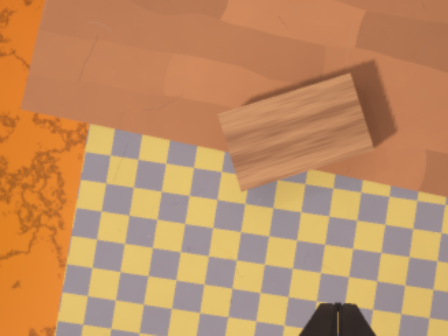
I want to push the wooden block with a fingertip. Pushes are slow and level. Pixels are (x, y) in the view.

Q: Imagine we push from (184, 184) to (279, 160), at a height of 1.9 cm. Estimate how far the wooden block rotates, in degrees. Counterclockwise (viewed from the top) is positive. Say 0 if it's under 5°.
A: 13
